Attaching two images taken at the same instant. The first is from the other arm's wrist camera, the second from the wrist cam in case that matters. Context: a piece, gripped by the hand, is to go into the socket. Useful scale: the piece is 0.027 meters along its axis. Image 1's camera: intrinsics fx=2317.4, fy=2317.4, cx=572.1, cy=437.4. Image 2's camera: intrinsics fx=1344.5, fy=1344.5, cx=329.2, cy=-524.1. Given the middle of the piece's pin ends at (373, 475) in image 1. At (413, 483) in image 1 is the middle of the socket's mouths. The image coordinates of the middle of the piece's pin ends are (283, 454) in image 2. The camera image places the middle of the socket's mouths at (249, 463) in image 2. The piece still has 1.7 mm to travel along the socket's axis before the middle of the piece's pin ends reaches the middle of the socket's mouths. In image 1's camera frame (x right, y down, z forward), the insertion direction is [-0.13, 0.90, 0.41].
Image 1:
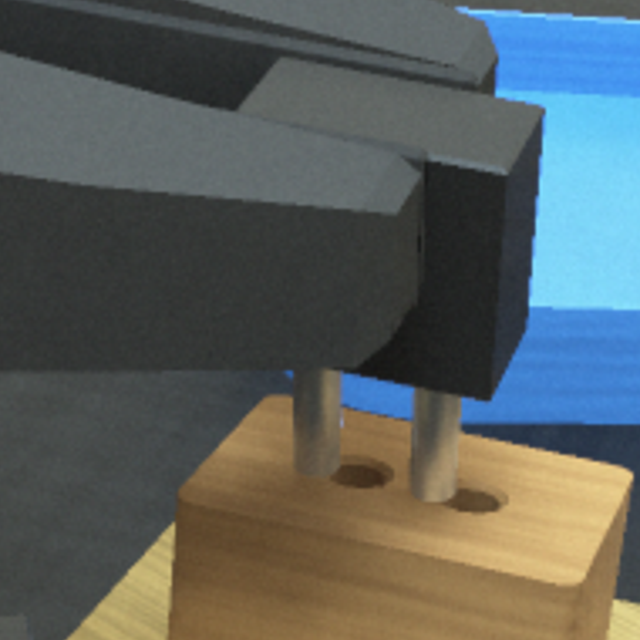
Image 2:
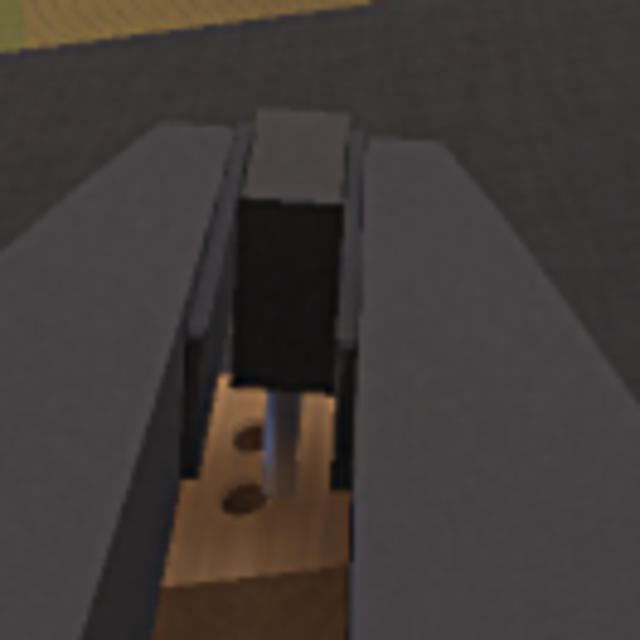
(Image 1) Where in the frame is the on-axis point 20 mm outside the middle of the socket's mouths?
(445, 203)
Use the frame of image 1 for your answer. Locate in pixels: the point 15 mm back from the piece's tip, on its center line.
(381, 281)
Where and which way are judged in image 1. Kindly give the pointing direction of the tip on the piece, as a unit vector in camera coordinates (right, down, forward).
[-0.08, 0.82, 0.57]
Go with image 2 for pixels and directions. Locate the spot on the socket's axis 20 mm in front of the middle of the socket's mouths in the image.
(219, 240)
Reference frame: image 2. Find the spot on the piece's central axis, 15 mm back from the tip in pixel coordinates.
(291, 284)
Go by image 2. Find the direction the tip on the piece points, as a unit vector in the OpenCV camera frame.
[-0.05, 1.00, -0.04]
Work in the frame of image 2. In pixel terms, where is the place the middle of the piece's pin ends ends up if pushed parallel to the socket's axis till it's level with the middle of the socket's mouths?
(285, 473)
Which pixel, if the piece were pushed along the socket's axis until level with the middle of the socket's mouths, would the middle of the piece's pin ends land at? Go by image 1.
(371, 498)
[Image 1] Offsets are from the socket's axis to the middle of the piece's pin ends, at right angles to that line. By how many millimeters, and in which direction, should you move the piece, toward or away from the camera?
2.9 mm away from the camera
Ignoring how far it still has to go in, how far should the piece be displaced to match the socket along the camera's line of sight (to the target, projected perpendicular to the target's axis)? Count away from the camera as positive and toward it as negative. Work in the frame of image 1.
+2.9 mm
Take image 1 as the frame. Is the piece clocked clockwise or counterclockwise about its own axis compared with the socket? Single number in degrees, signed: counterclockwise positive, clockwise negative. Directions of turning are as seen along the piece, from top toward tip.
0
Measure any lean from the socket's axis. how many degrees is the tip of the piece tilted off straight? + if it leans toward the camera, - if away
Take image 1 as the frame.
-11°
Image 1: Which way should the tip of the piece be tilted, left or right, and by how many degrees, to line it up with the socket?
Left, 3 degrees
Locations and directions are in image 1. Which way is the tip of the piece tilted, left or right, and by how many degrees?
Right, 3 degrees
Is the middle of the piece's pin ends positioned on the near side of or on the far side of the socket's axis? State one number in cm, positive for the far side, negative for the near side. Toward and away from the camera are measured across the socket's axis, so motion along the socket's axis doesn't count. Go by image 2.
-0.25
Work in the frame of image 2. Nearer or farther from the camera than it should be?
nearer
